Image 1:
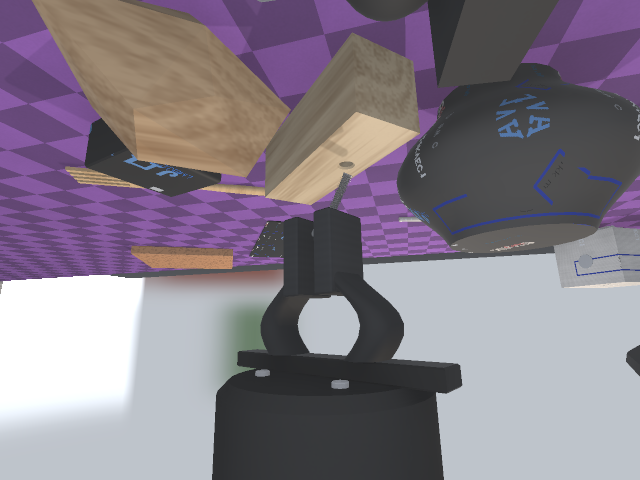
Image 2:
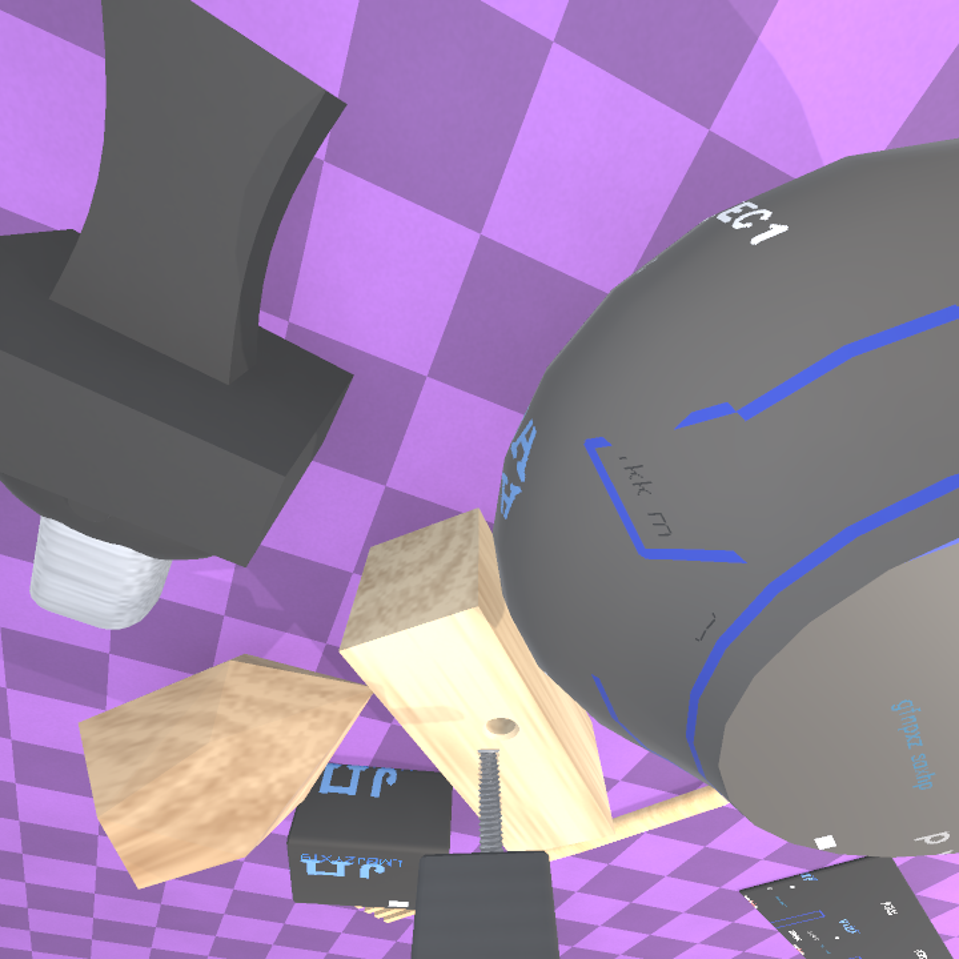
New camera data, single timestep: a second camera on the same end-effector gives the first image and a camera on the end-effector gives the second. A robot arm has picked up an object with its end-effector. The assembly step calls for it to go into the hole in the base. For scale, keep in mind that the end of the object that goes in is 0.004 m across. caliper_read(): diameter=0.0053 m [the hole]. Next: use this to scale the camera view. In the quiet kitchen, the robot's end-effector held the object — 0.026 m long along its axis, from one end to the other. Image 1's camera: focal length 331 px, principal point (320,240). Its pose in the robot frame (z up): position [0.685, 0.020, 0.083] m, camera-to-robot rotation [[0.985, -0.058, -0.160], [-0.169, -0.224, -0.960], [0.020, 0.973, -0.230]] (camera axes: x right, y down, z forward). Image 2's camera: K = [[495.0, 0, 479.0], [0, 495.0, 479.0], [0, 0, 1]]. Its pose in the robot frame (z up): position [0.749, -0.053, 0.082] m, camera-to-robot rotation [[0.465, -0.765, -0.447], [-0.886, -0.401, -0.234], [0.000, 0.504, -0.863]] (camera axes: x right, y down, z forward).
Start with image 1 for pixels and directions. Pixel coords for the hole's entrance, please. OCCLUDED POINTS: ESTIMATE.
(346,165)

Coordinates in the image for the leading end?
(347,174)

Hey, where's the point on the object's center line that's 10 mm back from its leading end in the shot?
(337,199)

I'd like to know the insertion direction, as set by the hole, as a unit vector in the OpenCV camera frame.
[-0.02, -0.97, 0.23]

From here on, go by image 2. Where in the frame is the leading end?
(488,749)

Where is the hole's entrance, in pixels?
(500,729)

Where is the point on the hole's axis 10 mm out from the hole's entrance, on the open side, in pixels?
(503,786)

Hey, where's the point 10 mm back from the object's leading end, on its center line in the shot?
(490,819)

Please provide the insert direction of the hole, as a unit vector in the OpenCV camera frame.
[0.00, -0.50, 0.86]

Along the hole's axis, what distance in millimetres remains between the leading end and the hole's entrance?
5 mm

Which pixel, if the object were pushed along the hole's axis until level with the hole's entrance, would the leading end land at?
(488,722)

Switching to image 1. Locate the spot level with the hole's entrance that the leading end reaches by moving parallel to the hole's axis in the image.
(347,161)

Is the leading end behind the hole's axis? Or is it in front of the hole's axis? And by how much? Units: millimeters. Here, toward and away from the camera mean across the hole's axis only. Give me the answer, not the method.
in front, 3 mm

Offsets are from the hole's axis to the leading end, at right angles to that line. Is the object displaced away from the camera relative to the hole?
No

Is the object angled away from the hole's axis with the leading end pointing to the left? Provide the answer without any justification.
no

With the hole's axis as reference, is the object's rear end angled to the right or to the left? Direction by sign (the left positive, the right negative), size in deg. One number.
26

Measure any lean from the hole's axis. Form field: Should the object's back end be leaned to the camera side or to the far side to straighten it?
The back end should be leaned 20° to the camera side.
